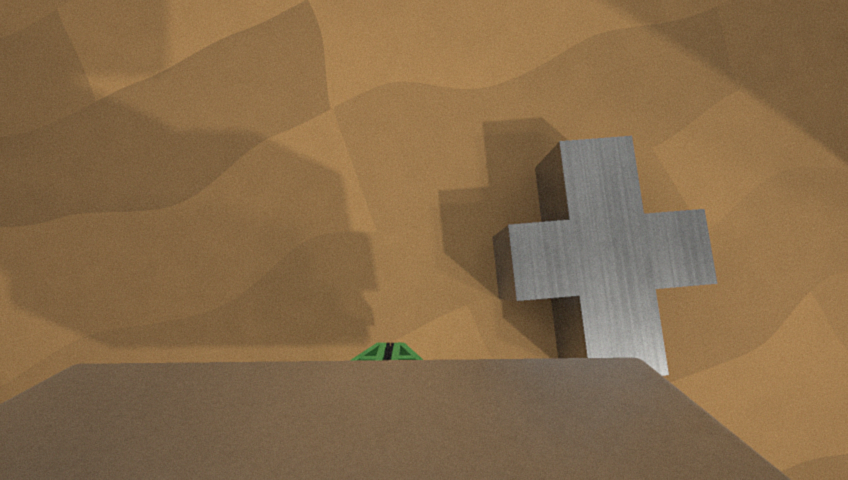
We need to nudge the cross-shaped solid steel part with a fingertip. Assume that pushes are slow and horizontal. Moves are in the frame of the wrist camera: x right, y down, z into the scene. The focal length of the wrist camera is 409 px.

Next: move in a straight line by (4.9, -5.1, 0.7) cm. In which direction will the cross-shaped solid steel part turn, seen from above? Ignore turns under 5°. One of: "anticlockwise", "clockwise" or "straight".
clockwise

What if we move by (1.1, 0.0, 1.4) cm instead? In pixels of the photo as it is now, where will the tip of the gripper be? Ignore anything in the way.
(422, 340)

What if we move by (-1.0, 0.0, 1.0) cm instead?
(366, 343)

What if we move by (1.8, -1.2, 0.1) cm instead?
(443, 314)

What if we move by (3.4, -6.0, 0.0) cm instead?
(490, 175)

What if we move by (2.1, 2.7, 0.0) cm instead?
(451, 428)
